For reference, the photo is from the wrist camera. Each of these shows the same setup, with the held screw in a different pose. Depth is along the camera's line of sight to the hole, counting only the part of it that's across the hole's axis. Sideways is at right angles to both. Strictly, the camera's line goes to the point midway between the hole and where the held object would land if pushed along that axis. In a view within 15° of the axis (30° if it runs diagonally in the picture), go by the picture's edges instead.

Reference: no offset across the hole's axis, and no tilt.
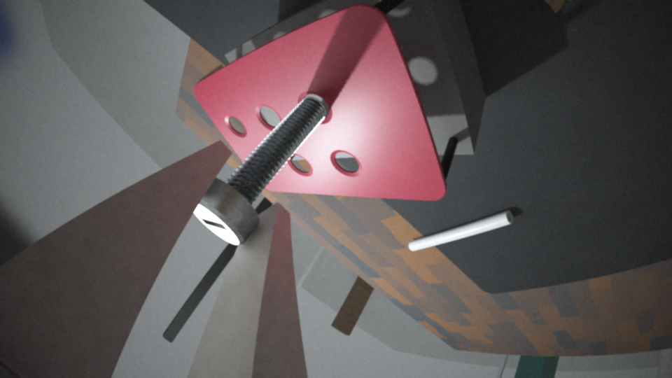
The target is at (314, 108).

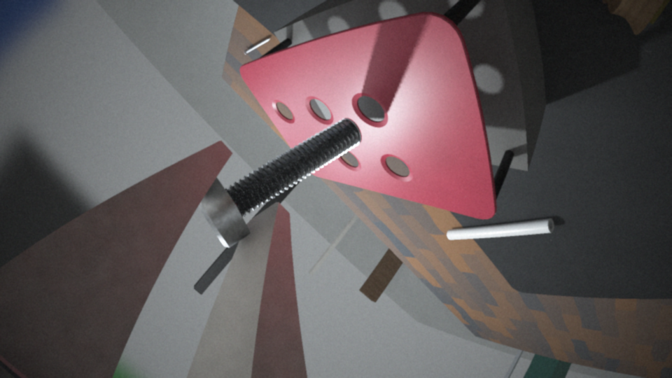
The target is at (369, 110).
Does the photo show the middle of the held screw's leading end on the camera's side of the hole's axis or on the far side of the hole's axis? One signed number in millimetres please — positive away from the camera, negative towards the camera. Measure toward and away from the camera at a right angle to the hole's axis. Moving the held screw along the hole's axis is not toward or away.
6.1
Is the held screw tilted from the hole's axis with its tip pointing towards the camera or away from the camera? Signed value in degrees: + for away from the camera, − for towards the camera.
1
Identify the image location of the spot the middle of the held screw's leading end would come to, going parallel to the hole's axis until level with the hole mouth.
(364, 117)

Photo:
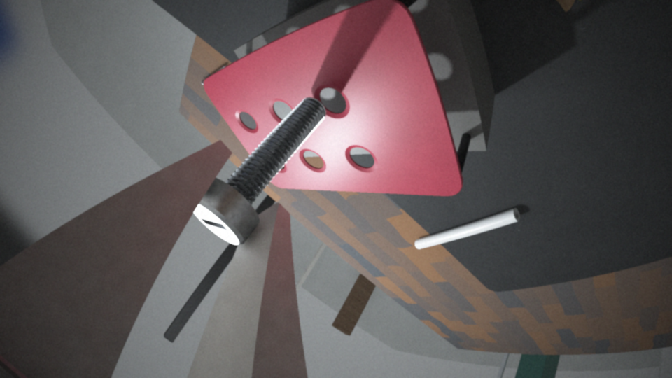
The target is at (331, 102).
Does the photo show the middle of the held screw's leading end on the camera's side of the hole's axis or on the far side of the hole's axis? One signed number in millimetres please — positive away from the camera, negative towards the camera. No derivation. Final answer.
5.2
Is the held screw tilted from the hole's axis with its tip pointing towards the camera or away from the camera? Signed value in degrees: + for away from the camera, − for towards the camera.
0
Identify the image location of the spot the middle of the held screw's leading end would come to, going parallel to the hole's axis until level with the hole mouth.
(319, 103)

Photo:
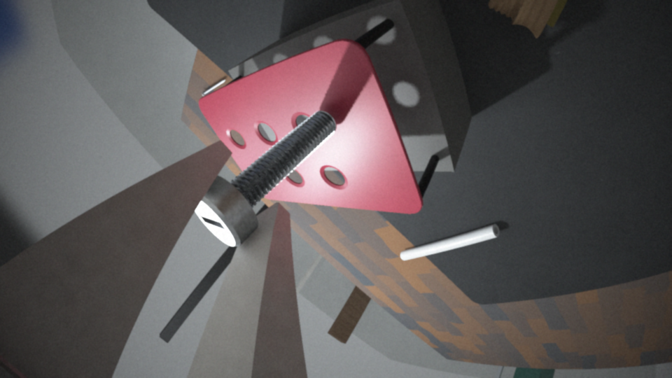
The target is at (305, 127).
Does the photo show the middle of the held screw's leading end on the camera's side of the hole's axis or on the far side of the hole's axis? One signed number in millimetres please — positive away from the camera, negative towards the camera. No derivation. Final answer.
-15.0
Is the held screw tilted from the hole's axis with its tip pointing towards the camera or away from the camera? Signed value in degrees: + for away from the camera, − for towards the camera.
1
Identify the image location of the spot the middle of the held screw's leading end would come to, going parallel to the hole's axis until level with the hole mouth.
(328, 118)

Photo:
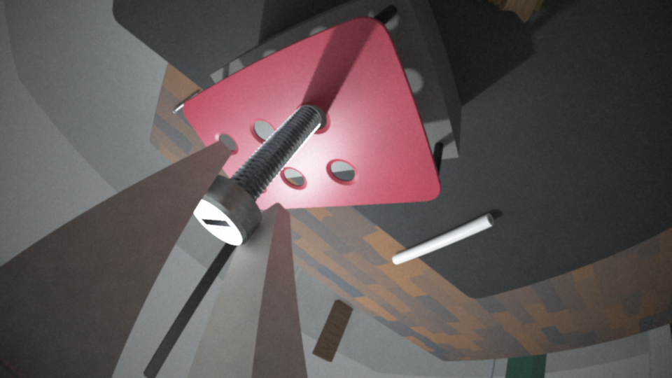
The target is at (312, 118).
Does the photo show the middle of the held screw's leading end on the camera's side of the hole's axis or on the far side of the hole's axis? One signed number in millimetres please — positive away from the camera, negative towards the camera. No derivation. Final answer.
-0.5
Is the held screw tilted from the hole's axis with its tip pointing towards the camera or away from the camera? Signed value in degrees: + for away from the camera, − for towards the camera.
-2
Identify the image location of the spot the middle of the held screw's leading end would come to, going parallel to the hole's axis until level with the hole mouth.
(310, 115)
